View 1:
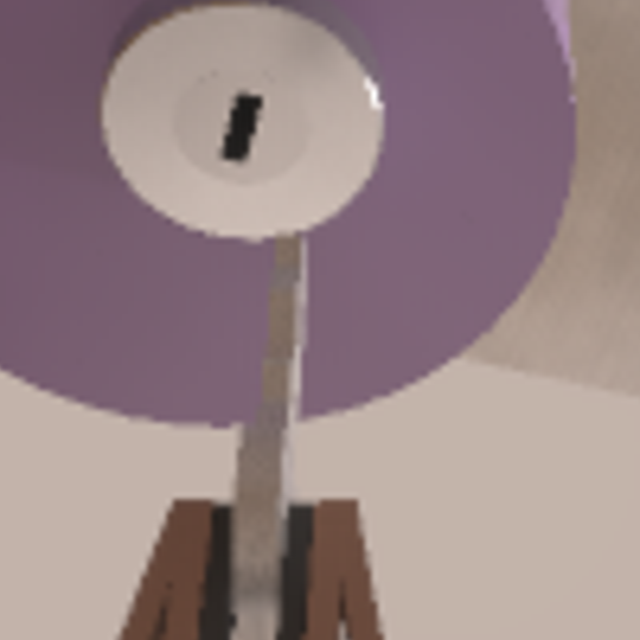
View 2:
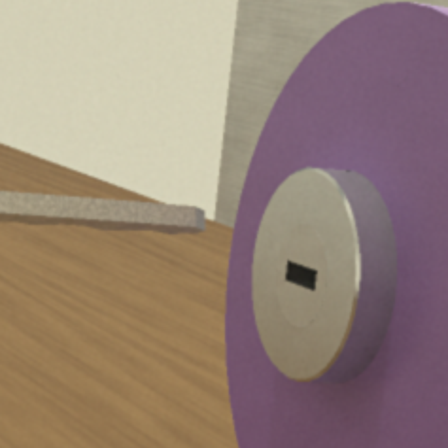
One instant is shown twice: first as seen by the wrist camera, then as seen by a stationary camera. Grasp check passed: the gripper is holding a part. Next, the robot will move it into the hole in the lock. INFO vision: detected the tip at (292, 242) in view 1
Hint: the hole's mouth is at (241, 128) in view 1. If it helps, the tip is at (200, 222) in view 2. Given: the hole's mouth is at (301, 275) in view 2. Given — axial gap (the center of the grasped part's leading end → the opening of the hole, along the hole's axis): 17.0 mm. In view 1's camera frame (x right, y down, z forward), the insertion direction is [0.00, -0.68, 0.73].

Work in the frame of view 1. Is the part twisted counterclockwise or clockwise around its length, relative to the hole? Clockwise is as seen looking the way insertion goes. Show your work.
Across its tip, its midline runs from (278, 242) to (305, 242)
Matched to the hole, that would run from (278, 239) to (305, 245)
So it's rolled about 16° counterclockwise
So: Counterclockwise

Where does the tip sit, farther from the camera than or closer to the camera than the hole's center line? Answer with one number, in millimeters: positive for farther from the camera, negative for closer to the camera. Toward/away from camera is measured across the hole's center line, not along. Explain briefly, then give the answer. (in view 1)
View 1: tip at (292, 242), hole at (241, 128)
View 2: tip at (200, 222), hole at (301, 275)
Let g be the gap along the axis, d the offset away from view 1's camera, and s the offset to the right in view 1
s ≈ 6.6 mm
In view 1 it looks 10.4 mm out along the axis: 0.56 g + 0.83 d - 0.02 s = 10.4
In view 2 it looks 13.9 mm out along the axis: 0.87 g - 0.5 d - 0.02 s = 13.9
Solving: g = 16.9 mm, d = 1.3 mm
So: 1.3

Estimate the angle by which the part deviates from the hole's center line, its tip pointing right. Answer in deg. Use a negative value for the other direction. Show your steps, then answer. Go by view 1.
Tip at (292, 242)
50 mm back along its center line: (261, 616)
If it were straight, that would be at (255, 613)
The difference has a component of 6.0 px right
At about 12.31 px/mm, that's 6.0 / 12.31 = 0.5 mm
Its rear end leans asin(0.5 / 50) = 1° that way, so its tip points left
So: -1
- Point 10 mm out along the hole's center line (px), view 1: (233, 182)
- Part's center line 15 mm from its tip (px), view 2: (99, 214)
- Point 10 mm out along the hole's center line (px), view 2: (239, 272)
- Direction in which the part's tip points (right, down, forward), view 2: [0.87, -0.03, 0.50]
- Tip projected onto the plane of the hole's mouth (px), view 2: (308, 228)
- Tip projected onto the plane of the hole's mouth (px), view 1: (301, 146)

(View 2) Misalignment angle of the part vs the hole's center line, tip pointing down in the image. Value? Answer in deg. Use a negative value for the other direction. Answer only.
1
